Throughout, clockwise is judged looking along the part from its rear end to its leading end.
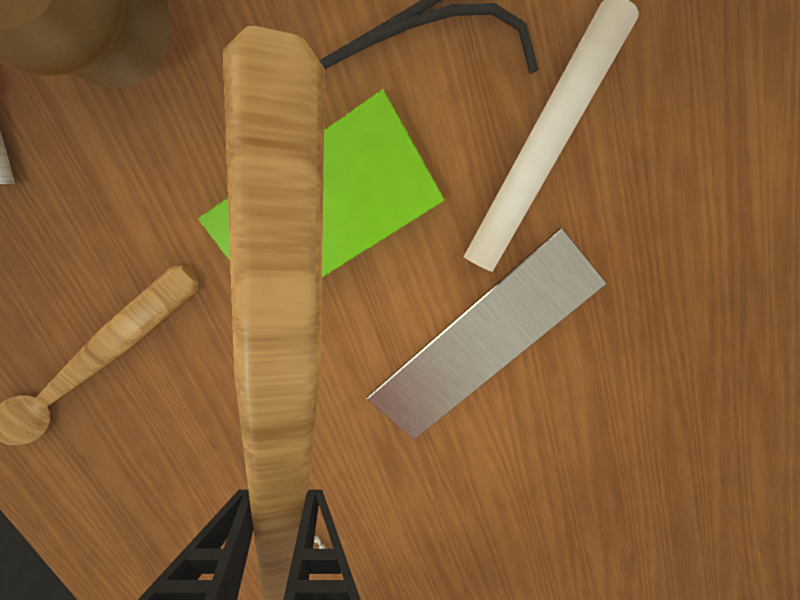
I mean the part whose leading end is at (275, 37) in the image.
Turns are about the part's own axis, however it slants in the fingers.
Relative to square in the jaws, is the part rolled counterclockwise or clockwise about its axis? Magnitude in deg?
Clockwise, 18°

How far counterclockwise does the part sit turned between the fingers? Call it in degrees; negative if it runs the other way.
-18
